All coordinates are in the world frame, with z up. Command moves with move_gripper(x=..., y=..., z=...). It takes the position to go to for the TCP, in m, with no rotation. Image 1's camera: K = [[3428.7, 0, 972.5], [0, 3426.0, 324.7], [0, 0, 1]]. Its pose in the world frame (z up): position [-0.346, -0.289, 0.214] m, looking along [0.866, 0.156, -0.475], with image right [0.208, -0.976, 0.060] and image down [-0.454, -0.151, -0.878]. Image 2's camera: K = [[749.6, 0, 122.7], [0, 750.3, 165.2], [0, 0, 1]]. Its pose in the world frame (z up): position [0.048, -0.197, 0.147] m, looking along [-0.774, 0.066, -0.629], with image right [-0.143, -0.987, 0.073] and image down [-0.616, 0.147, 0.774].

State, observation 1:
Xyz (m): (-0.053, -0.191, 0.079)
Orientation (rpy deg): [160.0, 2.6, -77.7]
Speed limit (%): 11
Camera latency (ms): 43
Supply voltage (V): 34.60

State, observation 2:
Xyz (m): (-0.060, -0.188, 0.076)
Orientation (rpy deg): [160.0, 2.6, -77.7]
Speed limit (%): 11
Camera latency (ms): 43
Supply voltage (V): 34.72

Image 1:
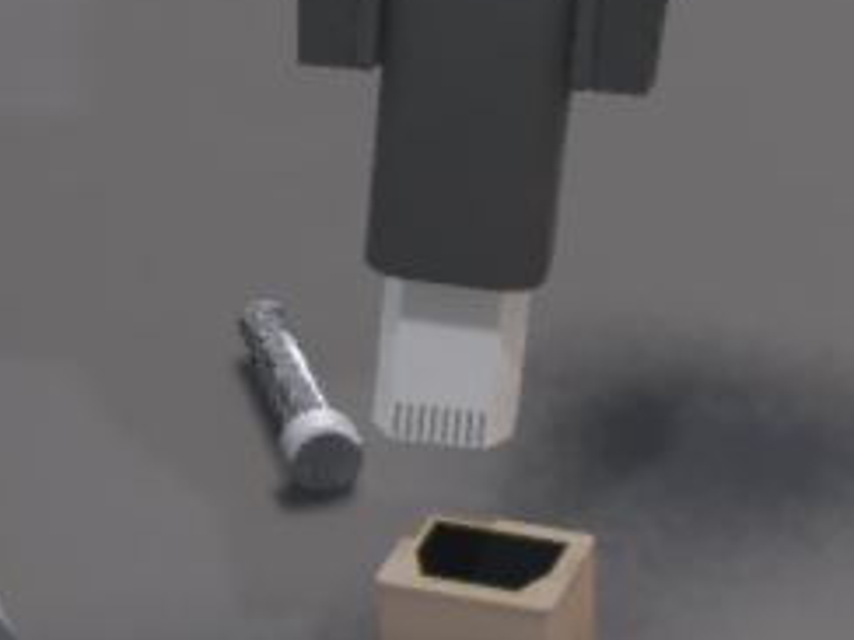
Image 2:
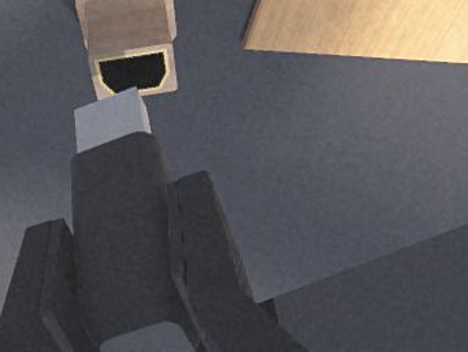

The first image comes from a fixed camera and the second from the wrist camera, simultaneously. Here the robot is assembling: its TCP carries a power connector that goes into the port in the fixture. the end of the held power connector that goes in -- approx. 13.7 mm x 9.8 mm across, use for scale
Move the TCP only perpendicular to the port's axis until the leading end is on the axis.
move_gripper(x=-0.062, y=-0.193, z=0.076)

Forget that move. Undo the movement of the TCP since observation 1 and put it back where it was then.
move_gripper(x=-0.053, y=-0.191, z=0.079)

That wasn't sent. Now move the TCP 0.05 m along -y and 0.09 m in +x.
move_gripper(x=0.030, y=-0.238, z=0.076)
